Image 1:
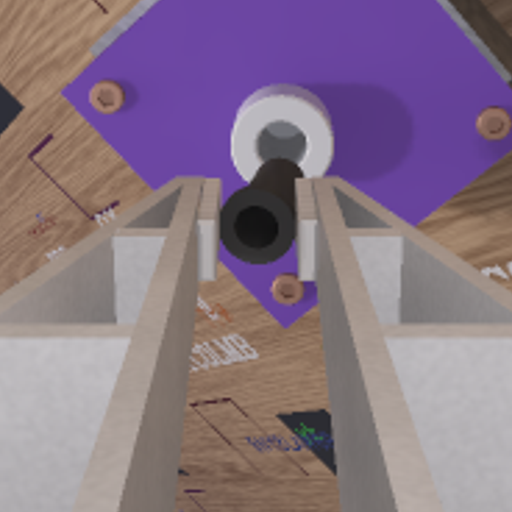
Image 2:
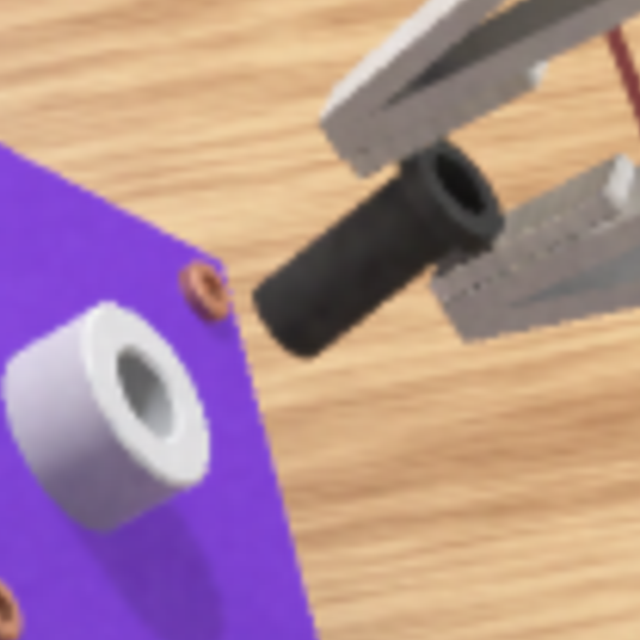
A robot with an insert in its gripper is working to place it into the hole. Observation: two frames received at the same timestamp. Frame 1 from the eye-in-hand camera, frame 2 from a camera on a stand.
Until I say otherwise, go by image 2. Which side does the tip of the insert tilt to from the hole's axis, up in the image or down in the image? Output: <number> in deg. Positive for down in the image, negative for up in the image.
8
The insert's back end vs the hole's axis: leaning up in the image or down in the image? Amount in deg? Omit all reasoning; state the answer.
8 degrees up
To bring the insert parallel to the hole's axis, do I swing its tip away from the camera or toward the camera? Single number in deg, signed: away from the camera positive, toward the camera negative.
-2
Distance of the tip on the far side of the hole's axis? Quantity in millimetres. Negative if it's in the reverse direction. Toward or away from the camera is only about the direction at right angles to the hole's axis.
-1.3
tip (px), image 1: (280, 182)
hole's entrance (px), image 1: (282, 146)
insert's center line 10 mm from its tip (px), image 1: (268, 204)
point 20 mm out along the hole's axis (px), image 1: (279, 186)
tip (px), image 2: (286, 321)
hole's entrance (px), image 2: (150, 393)
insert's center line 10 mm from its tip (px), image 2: (377, 249)
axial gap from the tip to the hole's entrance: 14.0 mm
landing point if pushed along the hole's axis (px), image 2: (145, 401)
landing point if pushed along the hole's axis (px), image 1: (281, 155)
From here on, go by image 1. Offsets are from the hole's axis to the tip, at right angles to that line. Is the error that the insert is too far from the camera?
Yes
